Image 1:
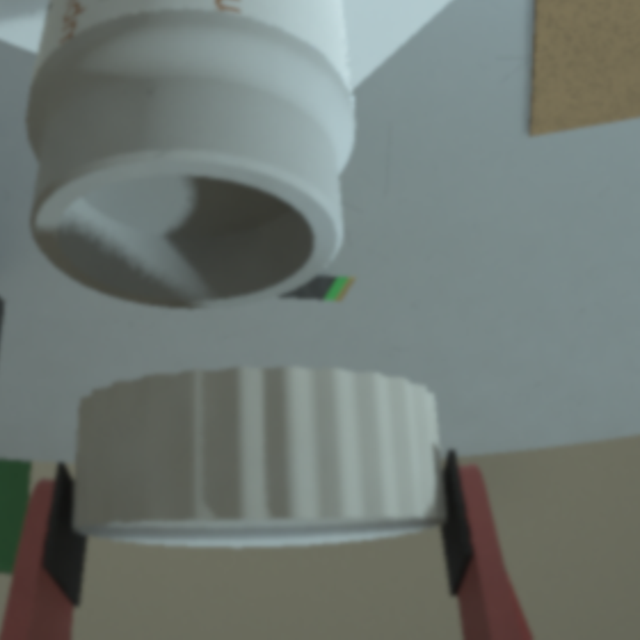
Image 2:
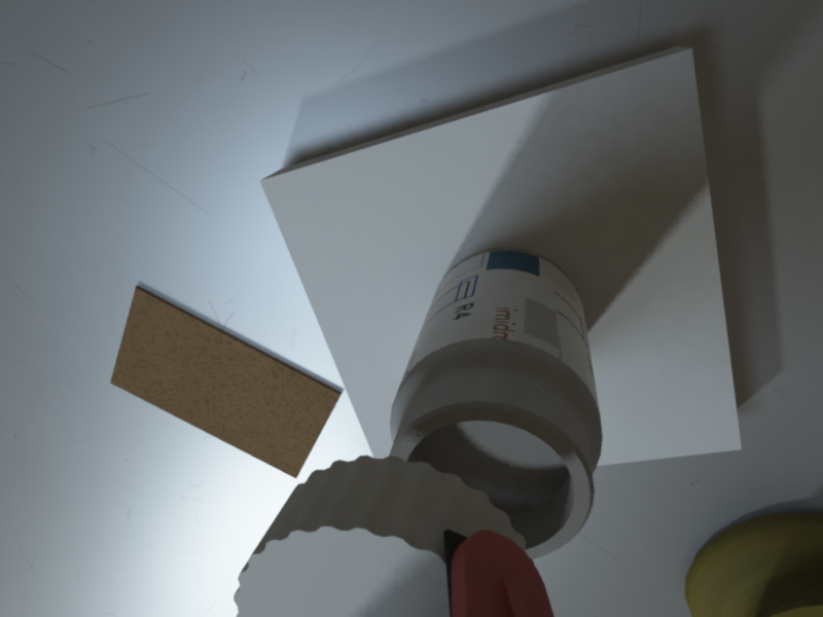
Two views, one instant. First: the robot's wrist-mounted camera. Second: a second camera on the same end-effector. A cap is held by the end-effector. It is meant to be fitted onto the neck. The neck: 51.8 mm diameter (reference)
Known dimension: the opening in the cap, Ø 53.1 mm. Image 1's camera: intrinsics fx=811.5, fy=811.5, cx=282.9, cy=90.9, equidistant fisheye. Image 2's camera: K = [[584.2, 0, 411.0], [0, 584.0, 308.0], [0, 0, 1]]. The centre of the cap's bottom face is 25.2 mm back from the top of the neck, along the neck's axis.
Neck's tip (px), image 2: (486, 490)

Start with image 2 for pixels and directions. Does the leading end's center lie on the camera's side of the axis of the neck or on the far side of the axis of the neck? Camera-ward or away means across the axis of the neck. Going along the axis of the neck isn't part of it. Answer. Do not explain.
Far side
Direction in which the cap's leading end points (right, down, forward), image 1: [-0.03, -0.81, 0.58]
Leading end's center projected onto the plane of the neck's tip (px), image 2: (422, 484)
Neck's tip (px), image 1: (185, 246)
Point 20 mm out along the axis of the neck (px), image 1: (182, 360)
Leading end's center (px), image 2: (401, 565)
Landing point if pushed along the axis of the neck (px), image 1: (253, 278)

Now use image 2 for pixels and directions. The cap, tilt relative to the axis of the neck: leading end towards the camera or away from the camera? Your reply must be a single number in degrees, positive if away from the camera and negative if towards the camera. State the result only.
+2

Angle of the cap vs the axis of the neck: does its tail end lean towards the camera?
Yes
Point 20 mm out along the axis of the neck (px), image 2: (479, 554)

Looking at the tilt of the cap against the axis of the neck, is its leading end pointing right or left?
Right

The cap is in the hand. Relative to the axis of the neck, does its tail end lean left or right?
Left
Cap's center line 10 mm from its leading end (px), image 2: (388, 603)
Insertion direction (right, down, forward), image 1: [-0.04, -0.77, 0.64]
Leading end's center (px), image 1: (256, 414)

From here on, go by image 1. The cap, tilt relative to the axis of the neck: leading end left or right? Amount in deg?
0°

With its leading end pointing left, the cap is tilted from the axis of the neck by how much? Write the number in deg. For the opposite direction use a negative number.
0

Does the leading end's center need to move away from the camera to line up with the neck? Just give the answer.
No

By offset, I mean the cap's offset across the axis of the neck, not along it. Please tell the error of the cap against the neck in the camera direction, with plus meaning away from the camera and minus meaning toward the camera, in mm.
+11.5 mm
